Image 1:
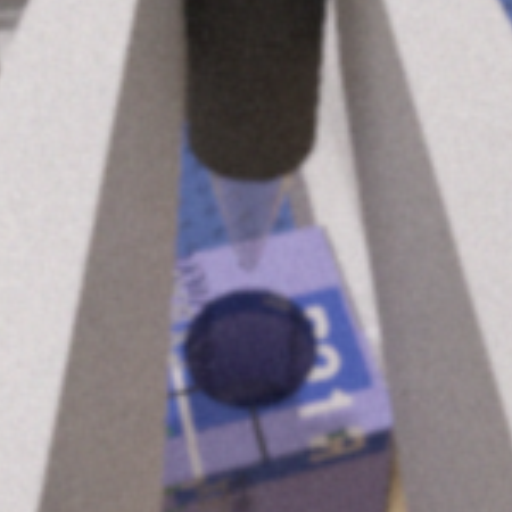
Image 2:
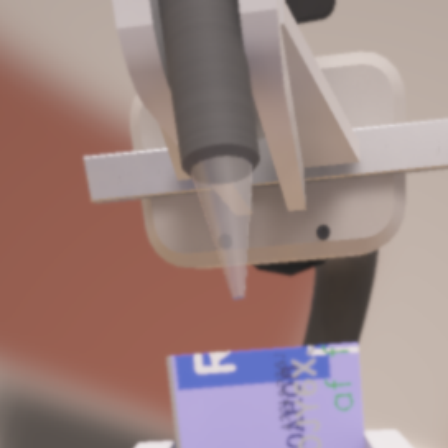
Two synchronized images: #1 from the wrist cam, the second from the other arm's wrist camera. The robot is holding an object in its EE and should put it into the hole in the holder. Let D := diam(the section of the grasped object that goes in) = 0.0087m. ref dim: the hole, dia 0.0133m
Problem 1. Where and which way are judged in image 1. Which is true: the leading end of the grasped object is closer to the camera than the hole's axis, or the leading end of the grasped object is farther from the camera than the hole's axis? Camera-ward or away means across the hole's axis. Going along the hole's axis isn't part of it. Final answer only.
Farther

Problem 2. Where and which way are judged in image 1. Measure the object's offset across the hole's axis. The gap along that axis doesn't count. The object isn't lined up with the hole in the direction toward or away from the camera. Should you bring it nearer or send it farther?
Nearer

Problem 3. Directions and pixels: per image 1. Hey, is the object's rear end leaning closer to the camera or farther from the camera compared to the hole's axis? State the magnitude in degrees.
0°
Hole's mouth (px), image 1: (250, 345)
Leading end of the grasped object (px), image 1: (248, 264)
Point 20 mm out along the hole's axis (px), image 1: (245, 217)
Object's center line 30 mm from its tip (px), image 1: (254, 32)
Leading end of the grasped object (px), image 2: (238, 297)
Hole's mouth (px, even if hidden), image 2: (247, 359)
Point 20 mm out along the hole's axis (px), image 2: (234, 223)
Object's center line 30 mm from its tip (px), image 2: (209, 76)
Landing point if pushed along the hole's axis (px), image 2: (244, 357)
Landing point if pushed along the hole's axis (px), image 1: (249, 316)
